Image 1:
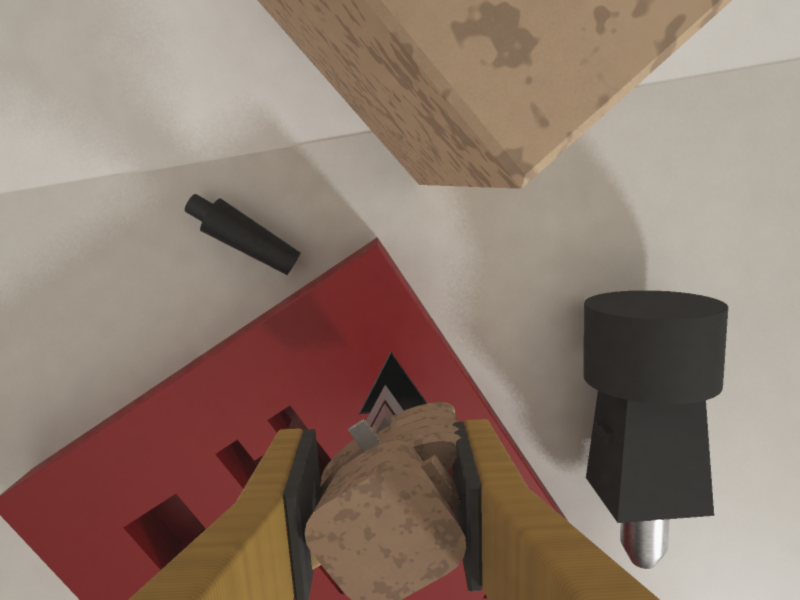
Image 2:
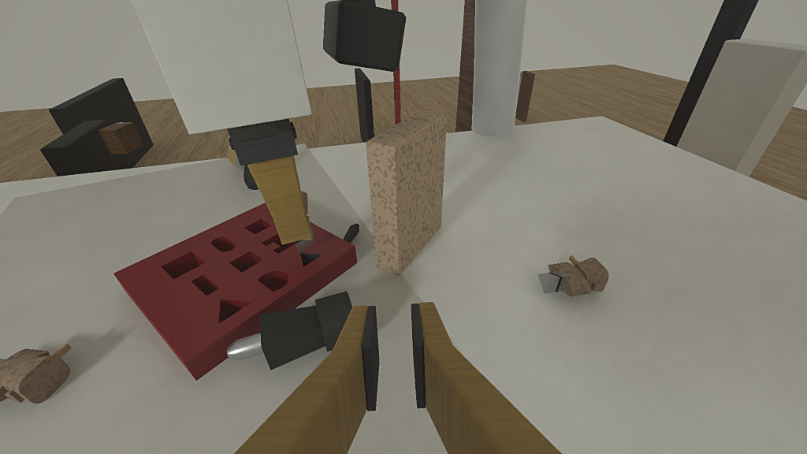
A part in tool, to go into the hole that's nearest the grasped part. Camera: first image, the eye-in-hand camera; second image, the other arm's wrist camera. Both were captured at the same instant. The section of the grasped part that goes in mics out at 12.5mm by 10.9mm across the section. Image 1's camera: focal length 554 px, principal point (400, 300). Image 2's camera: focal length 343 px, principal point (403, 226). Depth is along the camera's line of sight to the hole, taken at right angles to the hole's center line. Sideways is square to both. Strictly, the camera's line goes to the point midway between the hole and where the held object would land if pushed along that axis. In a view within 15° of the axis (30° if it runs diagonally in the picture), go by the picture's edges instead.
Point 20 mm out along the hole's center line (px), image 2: (302, 233)
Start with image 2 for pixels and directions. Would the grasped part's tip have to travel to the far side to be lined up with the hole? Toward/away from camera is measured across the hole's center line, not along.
No
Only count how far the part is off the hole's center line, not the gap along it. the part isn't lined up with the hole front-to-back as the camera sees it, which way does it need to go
forward, toward the camera
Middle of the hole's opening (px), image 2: (308, 258)
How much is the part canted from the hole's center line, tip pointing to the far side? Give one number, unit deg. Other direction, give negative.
-1
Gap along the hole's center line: 9.2 mm
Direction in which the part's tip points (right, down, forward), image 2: [0.07, 0.82, 0.57]
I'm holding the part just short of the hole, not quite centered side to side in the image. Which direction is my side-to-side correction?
Rightward.
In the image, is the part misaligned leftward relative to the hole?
Yes
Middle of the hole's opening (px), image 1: (393, 391)
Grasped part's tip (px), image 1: (387, 418)
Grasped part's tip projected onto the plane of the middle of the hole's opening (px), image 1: (386, 400)
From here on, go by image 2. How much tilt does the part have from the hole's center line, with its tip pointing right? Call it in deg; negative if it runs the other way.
2
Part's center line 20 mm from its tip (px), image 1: (386, 474)
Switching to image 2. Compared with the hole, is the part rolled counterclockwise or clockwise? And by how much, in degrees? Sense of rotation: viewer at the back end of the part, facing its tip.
0 deg
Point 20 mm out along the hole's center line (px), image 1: (396, 433)
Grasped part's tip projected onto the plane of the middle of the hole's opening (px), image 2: (305, 257)
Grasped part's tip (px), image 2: (303, 246)
